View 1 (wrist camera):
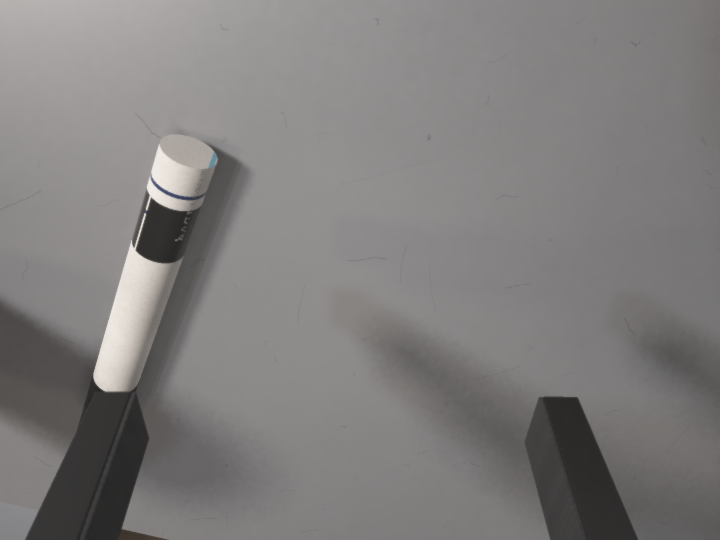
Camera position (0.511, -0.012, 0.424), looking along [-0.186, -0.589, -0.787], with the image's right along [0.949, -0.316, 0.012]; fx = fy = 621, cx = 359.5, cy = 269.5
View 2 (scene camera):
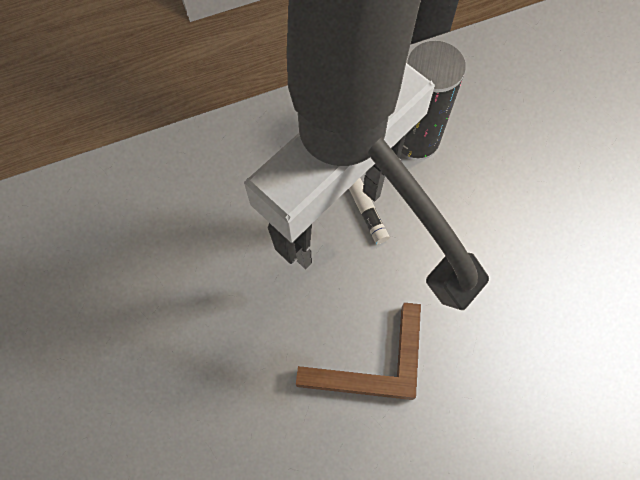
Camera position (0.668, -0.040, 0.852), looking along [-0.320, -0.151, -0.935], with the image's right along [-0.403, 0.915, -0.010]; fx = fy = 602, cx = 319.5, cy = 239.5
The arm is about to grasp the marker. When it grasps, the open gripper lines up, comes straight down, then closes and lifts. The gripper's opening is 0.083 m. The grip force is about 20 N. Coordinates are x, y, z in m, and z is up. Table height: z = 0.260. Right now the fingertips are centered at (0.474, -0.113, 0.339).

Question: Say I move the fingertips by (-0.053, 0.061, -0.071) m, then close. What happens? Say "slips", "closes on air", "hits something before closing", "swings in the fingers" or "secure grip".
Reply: closes on air

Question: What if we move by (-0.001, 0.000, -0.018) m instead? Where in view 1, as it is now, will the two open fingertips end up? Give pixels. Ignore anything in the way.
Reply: (160, 353) and (510, 358)

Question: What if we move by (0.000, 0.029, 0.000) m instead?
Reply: (59, 318) and (506, 325)
